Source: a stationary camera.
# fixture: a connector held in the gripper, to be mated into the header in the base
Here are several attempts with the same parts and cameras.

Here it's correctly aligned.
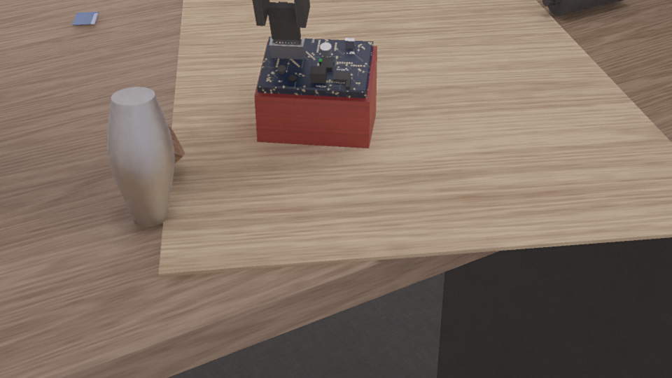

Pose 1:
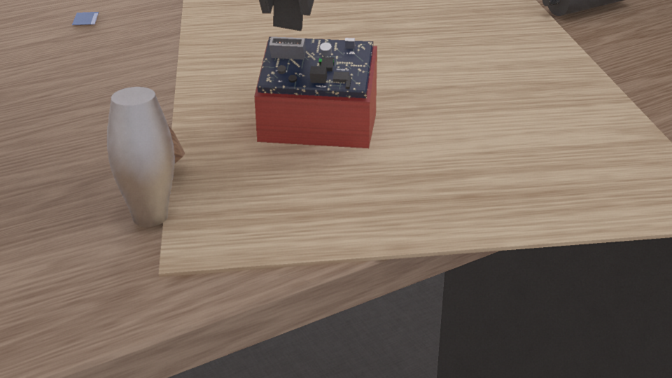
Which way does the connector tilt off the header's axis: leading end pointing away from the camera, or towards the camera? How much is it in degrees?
towards, 5.3 deg
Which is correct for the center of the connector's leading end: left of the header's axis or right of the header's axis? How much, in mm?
right, 1.7 mm
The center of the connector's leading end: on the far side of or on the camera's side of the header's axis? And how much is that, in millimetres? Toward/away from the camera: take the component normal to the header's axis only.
far side, 3.7 mm
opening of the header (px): x=286, y=41
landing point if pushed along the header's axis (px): x=289, y=36
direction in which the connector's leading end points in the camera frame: [-0.07, 0.68, 0.73]

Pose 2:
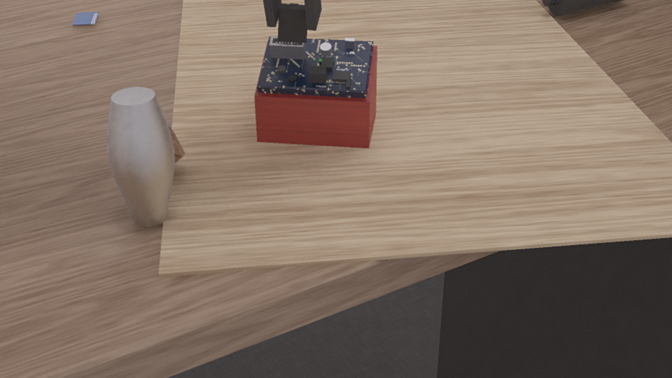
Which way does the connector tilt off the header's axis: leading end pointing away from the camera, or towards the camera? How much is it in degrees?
towards, 0.7 deg
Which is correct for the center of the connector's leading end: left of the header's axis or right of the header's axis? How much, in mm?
right, 3.4 mm
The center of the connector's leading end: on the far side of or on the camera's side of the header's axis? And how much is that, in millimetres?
camera's side, 1.4 mm
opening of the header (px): x=286, y=41
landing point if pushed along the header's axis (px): x=292, y=42
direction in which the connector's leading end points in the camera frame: [-0.08, 0.62, 0.78]
